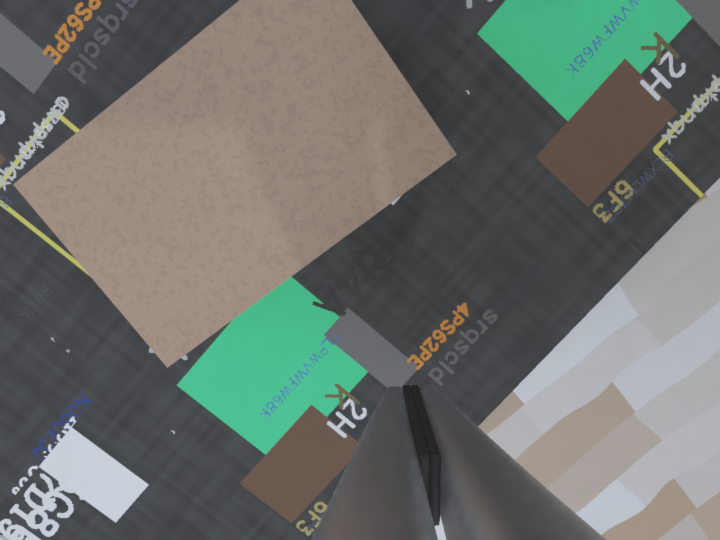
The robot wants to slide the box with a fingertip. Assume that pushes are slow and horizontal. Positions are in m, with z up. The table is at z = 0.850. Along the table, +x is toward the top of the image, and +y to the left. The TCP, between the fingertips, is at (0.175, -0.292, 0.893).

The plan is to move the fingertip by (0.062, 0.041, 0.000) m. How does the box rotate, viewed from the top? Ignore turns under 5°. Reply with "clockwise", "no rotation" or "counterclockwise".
no rotation

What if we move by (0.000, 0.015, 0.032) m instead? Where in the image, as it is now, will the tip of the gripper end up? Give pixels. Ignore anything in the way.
(360, 476)

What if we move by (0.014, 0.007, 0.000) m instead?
(385, 366)

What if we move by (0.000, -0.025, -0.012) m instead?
(482, 393)

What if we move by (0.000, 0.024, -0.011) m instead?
(330, 395)

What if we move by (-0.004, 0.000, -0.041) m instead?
(397, 372)

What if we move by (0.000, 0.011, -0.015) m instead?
(371, 390)
